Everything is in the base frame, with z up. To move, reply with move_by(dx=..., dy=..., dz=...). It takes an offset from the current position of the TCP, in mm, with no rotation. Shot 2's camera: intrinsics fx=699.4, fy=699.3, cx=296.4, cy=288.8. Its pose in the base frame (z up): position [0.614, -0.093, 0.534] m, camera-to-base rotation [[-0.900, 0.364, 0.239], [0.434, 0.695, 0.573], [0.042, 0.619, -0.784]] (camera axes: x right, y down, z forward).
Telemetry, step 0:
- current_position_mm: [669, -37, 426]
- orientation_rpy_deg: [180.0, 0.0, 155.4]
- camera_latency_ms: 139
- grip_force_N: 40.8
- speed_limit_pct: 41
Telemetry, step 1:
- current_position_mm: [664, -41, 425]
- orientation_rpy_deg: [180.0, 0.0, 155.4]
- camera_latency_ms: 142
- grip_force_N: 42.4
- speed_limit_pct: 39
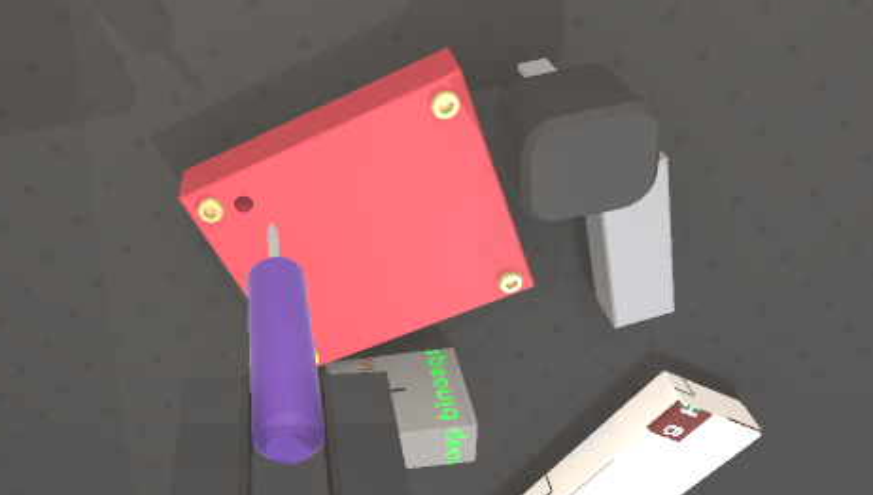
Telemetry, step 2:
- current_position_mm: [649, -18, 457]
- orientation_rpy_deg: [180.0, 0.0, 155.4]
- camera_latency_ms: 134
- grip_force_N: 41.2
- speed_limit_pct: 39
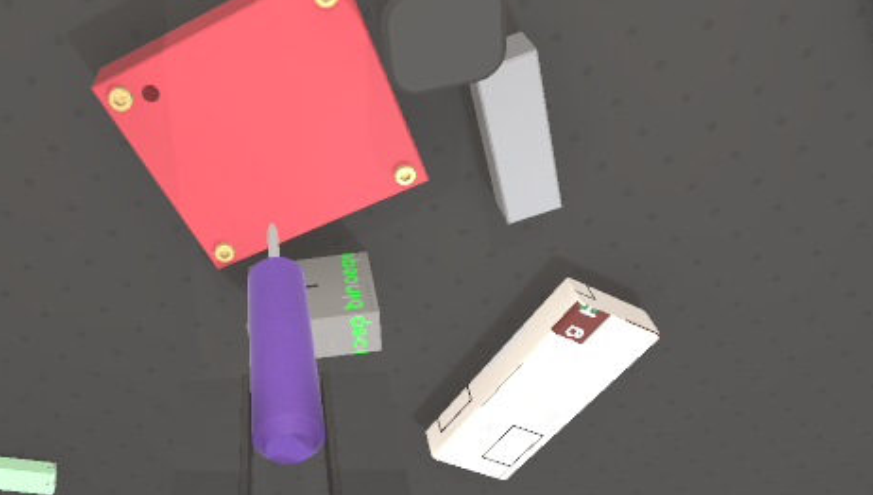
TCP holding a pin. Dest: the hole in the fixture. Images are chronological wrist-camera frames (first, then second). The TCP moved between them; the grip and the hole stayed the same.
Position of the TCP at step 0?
[669, -37, 426]

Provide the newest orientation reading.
[180.0, 0.0, 155.4]

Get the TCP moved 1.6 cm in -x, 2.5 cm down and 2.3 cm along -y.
move_by(dx=-16, dy=-23, dz=-25)
